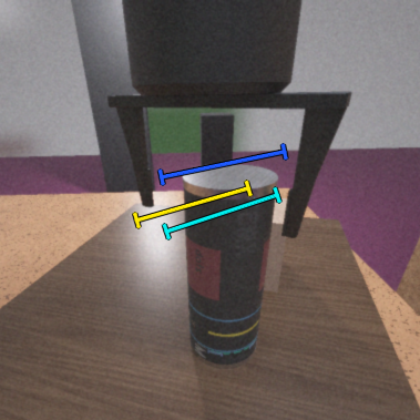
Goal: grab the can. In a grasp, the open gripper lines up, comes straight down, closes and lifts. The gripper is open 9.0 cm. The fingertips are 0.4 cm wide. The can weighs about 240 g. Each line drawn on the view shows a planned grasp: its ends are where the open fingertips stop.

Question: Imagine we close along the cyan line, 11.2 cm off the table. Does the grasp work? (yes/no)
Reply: yes
